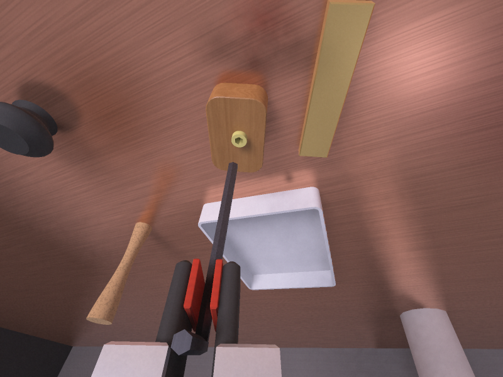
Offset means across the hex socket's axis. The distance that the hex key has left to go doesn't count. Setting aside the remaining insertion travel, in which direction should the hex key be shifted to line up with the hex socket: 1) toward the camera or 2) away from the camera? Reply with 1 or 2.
2

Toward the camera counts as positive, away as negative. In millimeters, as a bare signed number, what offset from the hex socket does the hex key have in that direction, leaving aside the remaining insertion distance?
2.4

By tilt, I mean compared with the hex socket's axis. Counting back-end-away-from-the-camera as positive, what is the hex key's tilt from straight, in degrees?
9 degrees

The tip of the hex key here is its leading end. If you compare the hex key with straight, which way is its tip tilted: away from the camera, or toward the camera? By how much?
Toward the camera, 9 degrees

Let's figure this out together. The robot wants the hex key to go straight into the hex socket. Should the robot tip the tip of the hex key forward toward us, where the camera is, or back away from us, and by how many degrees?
Back away from us, 9 degrees.
